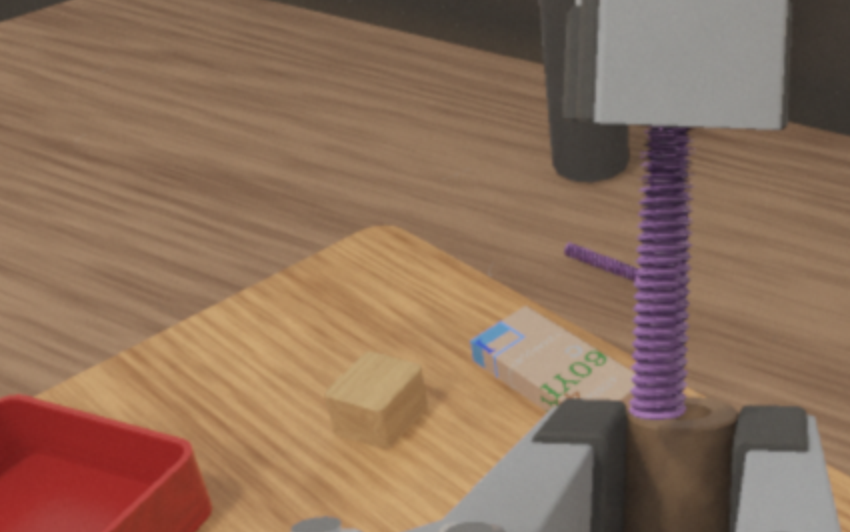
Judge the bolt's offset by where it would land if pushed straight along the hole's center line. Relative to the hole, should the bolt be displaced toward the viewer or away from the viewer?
Away from the viewer

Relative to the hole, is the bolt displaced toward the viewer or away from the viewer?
Toward the viewer

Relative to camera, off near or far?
Near

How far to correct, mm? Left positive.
-4 mm
